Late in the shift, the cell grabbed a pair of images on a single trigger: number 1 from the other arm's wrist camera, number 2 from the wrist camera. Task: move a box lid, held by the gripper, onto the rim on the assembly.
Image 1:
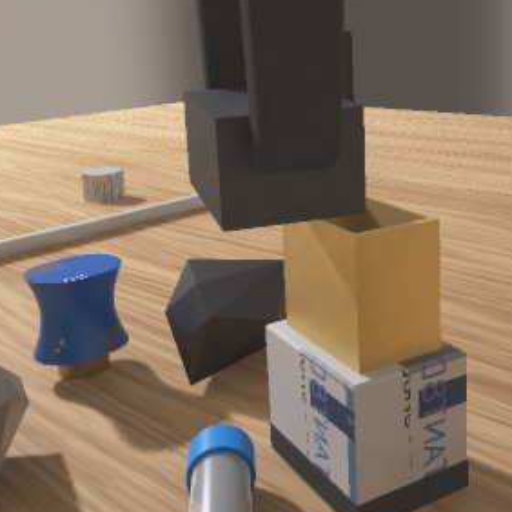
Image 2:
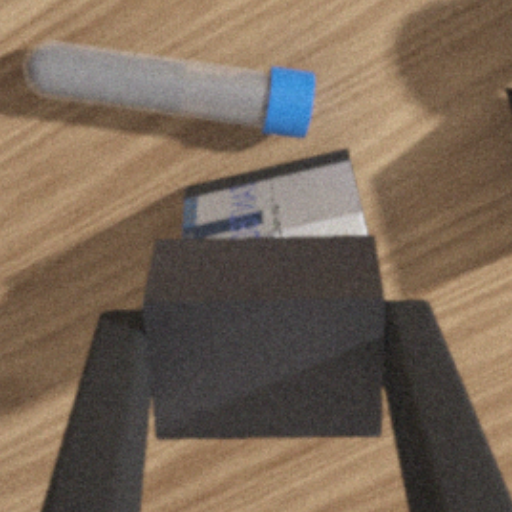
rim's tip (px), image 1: (356,212)
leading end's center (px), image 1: (270,197)
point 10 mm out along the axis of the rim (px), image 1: (354,156)
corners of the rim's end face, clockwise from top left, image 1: (280,206), (357,192), (439,218), (354,236)
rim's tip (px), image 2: (293,372)
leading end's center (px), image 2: (267,302)
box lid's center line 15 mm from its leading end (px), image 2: (265,365)
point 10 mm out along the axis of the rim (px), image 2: (297,414)
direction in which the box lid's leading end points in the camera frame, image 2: [0.03, -0.44, 0.90]
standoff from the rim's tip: 5.3 mm
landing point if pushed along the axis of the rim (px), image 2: (266,283)
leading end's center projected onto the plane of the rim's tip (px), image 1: (272,228)
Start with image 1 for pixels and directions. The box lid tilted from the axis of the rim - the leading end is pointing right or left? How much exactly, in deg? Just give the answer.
0°
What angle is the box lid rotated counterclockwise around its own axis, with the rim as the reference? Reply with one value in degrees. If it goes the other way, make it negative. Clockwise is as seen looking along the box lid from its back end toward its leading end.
-12
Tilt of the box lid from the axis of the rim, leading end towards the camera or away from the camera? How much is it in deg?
away, 2°
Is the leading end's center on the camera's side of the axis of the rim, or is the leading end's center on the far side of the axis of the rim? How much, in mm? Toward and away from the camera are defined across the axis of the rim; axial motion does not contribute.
camera's side, 8.2 mm
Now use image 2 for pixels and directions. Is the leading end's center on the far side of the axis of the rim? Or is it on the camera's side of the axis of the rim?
camera's side
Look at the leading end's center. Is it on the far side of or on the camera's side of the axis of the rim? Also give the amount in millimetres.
camera's side, 16.3 mm
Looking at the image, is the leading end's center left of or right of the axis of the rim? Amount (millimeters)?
left, 3.1 mm
